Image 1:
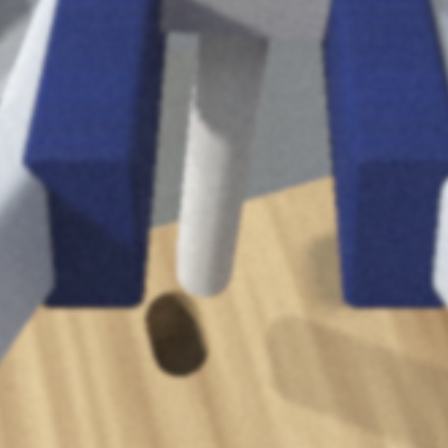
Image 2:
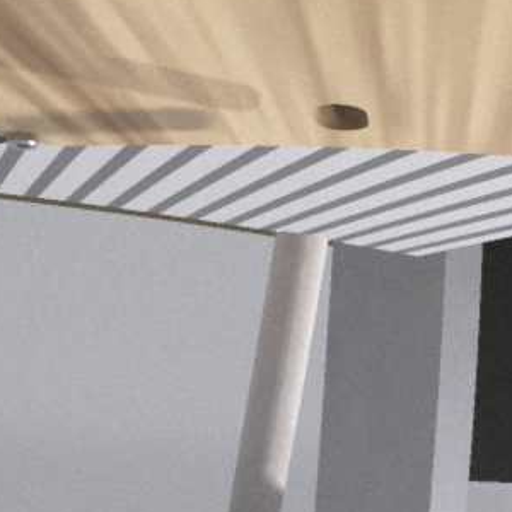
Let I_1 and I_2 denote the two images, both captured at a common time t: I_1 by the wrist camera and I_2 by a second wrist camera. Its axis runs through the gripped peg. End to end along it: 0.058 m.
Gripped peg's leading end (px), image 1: (205, 256)
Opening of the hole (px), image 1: (176, 333)
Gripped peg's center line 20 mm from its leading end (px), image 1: (220, 135)
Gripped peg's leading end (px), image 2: (301, 237)
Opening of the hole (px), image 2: (341, 118)
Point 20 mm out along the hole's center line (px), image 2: (331, 300)
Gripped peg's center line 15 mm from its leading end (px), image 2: (277, 375)
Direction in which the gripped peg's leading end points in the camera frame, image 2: [0.17, -0.98, -0.12]
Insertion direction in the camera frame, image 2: [0.07, -1.00, -0.01]
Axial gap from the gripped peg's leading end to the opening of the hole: 13.1 mm
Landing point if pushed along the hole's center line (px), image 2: (308, 121)
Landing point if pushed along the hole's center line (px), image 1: (208, 308)

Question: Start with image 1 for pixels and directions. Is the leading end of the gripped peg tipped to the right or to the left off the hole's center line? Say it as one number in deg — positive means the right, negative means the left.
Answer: -6

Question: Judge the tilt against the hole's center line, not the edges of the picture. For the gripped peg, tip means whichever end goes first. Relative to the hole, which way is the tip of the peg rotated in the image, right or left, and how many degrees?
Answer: Left, 6 degrees

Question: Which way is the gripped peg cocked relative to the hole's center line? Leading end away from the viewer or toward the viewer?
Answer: Toward

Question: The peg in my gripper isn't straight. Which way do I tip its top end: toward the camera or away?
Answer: Toward the camera.

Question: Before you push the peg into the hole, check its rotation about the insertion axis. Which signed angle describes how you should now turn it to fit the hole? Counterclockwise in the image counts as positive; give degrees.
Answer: +17°

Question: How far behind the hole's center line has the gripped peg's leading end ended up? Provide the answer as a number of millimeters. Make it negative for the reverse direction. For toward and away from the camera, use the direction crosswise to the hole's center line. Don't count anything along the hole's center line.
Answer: 2.2

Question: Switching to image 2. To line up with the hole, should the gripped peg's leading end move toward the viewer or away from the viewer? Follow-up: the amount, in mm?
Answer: 1.9 mm toward

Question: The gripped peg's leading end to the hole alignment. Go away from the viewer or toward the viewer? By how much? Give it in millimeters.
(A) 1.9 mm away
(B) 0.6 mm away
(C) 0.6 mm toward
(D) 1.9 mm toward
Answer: D

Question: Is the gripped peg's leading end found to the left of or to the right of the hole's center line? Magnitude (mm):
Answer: 3.5 mm left
